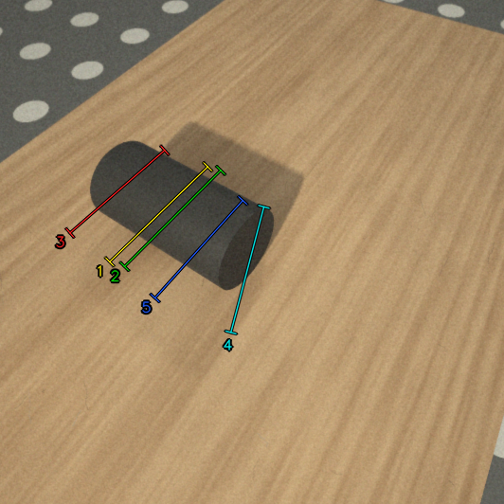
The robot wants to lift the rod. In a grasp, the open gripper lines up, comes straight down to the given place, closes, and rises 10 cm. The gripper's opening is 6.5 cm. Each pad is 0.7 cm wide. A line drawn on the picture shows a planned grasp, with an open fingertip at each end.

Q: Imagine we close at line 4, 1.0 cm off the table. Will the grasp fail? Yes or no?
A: Yes
